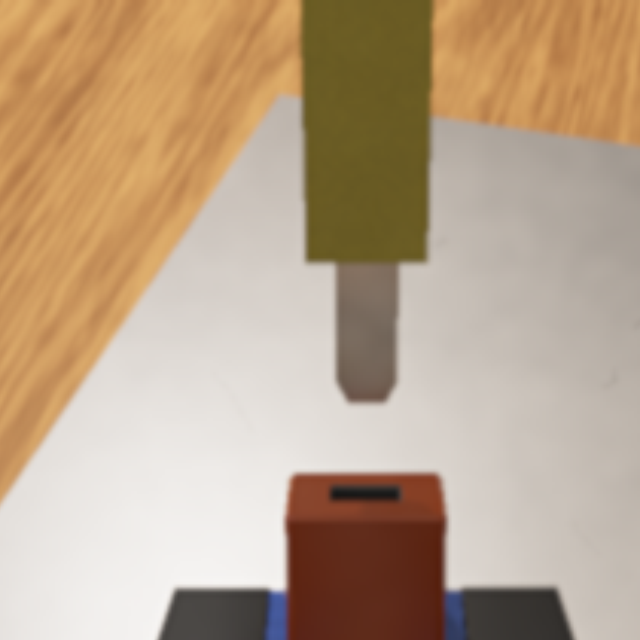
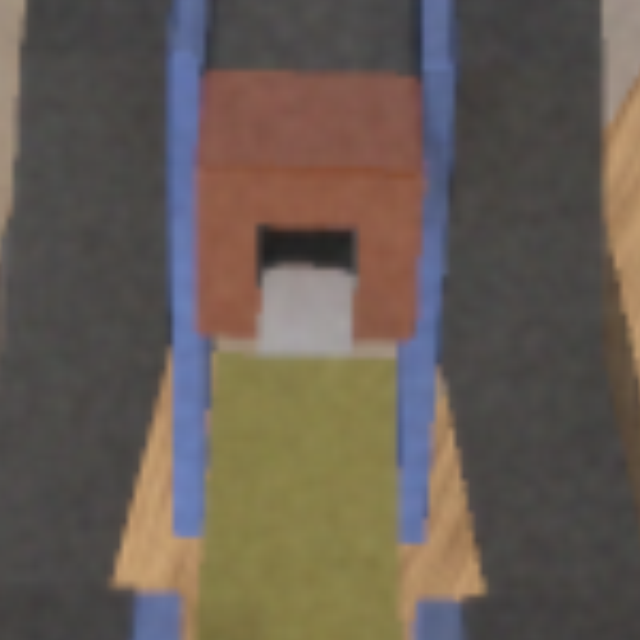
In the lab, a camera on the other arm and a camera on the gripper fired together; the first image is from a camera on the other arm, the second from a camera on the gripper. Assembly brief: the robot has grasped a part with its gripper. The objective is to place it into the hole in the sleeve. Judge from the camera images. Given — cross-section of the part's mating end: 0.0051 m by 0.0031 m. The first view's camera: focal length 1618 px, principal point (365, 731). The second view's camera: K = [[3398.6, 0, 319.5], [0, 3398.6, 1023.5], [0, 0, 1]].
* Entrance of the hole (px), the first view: (365, 493)
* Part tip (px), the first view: (366, 400)
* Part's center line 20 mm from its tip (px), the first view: (366, 148)
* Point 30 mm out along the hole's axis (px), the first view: (365, 115)
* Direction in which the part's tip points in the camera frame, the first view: [0.00, 0.88, 0.47]
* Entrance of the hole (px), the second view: (307, 257)
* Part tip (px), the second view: (308, 281)
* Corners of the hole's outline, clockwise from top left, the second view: (259, 228), (356, 231), (354, 286), (259, 283)
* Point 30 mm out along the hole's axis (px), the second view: (299, 533)
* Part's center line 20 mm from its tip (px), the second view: (302, 467)
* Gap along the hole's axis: 7.3 mm
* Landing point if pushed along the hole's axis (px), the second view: (309, 221)
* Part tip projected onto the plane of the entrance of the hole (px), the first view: (366, 483)
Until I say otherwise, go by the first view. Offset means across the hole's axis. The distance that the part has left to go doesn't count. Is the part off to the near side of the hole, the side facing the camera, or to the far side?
far
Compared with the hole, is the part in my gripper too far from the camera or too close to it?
It's too far from the camera.
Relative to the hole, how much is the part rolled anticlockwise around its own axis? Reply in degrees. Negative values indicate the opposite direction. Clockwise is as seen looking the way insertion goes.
0
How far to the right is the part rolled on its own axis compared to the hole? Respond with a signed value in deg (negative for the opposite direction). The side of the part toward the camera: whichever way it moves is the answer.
0
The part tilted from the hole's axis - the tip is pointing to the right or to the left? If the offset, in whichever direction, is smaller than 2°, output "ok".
ok
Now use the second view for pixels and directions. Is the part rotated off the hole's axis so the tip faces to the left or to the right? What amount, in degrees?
0°
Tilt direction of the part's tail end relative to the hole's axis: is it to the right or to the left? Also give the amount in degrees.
0°
